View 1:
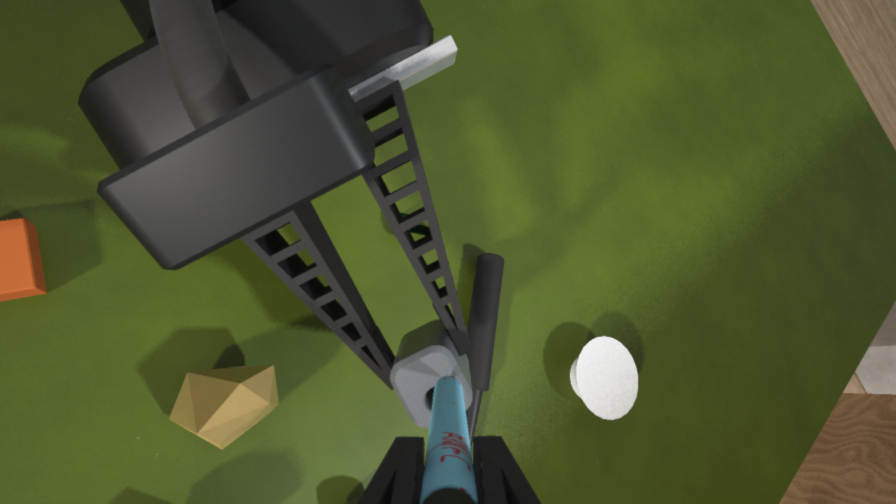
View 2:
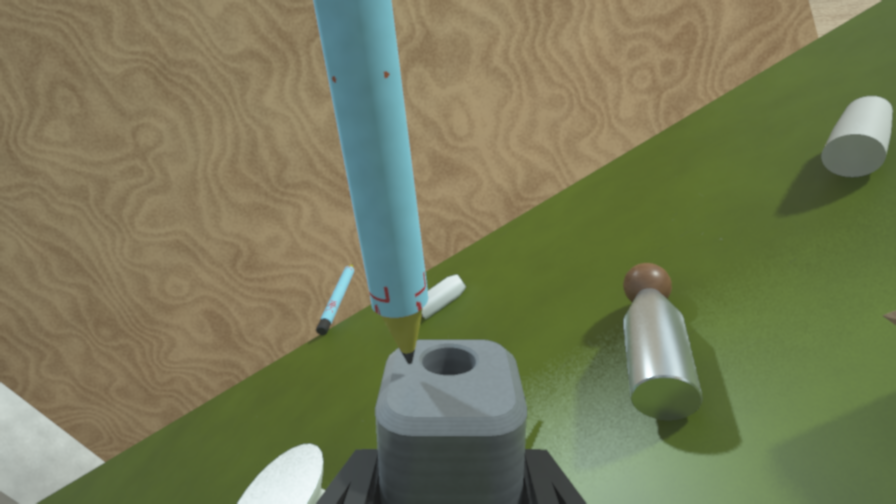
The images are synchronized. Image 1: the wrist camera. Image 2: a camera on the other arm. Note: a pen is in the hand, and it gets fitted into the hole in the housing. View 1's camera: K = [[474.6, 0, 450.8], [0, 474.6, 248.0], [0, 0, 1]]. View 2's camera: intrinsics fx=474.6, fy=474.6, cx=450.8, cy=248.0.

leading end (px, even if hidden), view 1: [448, 381]
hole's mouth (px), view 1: [438, 400]
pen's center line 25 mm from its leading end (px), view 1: [448, 398]
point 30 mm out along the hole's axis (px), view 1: [436, 442]
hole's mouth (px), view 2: [449, 358]
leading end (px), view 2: [409, 362]
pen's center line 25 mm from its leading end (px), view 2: [390, 236]
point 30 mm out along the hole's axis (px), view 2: [448, 204]
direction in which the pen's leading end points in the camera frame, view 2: [0.08, 0.88, 0.46]
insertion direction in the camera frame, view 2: [0.00, 0.95, 0.31]
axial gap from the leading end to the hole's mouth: 3 mm
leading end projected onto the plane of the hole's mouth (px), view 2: [410, 375]
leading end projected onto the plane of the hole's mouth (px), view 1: [448, 378]

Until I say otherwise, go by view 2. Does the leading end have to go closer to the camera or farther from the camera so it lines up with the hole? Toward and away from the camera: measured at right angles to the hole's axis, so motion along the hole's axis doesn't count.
farther

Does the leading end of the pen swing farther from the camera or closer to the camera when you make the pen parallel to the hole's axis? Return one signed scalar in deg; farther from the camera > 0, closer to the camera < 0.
-9

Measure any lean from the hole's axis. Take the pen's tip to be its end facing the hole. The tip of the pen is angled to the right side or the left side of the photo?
It is angled to the right side.

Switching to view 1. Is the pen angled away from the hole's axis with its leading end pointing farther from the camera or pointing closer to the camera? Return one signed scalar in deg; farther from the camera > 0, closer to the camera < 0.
+10

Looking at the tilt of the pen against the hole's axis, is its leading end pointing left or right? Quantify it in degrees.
0°
